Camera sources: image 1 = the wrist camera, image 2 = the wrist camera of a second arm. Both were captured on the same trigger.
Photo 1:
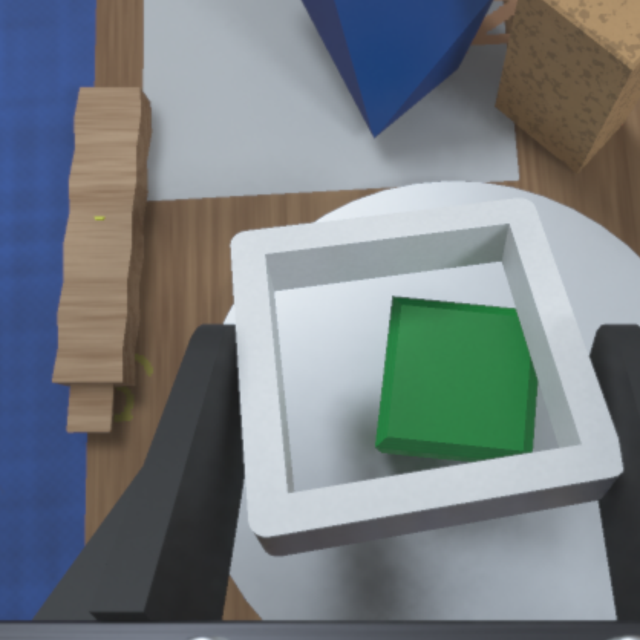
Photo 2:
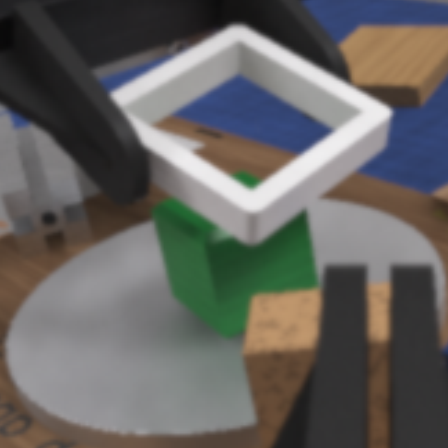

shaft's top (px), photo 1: (461, 376)
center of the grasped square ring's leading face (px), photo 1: (410, 375)
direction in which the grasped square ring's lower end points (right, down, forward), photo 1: [-0.03, 0.51, 0.86]
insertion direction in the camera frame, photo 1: [-0.01, 0.18, 0.98]
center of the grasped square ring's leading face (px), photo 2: (243, 143)
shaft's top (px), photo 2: (225, 199)
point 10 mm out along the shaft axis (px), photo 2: (217, 158)
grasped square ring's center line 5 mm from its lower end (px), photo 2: (244, 125)
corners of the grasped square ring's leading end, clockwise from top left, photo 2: (89, 142), (237, 56), (389, 144), (252, 249)
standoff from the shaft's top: 10.1 mm
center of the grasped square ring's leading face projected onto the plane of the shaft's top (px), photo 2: (251, 185)
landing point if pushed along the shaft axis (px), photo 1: (410, 384)
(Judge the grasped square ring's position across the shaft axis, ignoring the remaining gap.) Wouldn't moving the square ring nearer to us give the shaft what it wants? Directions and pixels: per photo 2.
Yes
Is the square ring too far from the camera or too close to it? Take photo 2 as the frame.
Too far from the camera, by 5.4 mm.
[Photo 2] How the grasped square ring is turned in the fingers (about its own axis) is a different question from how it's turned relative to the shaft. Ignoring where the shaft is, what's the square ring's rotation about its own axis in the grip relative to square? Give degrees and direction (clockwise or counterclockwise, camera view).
10.6° counterclockwise
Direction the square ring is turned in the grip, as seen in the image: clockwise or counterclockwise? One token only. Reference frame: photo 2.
counterclockwise
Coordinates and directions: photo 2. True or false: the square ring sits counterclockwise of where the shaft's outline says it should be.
True.
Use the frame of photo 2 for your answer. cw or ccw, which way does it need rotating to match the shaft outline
cw
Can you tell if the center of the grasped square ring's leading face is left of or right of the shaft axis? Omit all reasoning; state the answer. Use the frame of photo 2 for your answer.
right
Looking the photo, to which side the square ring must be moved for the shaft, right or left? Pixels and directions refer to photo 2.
Left
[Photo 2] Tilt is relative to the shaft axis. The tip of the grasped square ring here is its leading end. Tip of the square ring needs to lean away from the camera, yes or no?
No
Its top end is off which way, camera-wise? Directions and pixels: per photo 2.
Toward the camera.
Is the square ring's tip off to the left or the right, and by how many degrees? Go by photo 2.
The left, 9.4°
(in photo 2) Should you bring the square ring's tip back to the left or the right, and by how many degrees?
The right, 9.4°
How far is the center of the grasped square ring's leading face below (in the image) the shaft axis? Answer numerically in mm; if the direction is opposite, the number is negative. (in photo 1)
1.3
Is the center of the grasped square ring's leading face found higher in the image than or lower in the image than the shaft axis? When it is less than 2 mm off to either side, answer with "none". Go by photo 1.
none
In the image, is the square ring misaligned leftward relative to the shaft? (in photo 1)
Yes
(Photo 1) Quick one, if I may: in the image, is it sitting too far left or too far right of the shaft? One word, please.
left
